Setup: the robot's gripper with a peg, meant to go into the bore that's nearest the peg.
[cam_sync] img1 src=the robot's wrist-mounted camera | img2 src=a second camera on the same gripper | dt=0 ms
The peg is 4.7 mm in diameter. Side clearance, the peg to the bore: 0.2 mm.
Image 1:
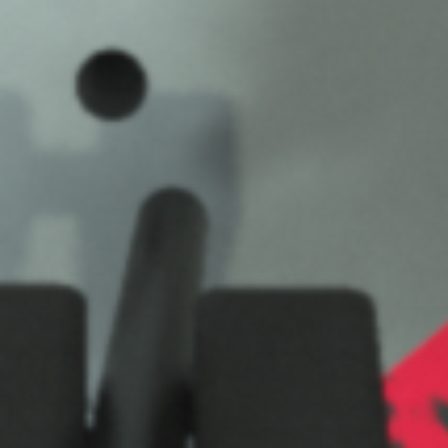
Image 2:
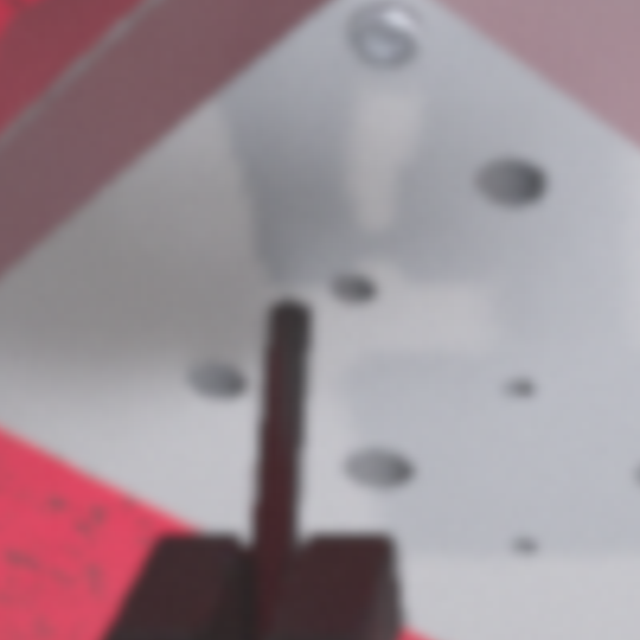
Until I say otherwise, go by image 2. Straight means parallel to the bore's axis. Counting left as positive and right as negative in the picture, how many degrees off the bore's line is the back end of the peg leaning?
-2.8°
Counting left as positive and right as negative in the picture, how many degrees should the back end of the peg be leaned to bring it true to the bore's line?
2.8°
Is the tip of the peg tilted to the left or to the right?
The tip is tilted to the left.
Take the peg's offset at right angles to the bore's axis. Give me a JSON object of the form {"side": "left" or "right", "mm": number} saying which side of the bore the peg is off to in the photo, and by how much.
{"side": "left", "mm": 5.9}
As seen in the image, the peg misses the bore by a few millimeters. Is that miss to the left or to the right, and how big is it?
To the left, 5.9 mm
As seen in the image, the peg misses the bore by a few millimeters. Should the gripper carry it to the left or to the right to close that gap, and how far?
To the right, 5.9 mm
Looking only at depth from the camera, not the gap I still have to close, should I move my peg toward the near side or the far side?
Toward the far side.
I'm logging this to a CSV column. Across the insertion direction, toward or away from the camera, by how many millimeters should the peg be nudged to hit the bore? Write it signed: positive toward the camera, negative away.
-5.6
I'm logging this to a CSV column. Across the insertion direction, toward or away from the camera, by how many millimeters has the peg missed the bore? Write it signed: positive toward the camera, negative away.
5.6
